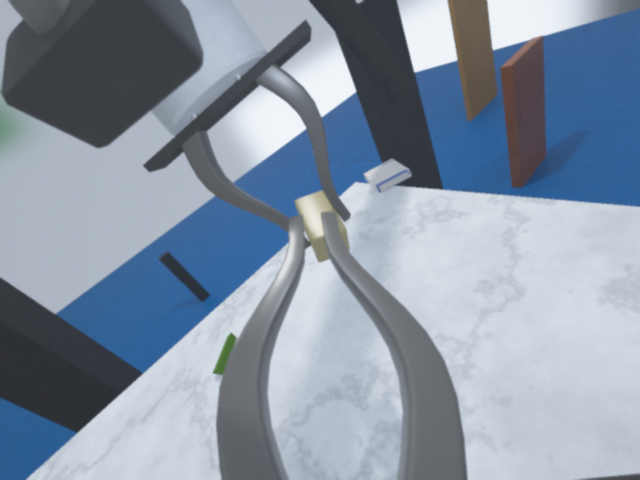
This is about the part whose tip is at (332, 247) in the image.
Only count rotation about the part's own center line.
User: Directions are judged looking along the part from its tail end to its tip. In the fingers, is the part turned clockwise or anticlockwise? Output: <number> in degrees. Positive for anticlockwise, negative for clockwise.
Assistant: 20.9
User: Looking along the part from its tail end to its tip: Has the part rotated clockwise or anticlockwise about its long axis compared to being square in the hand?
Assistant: anticlockwise
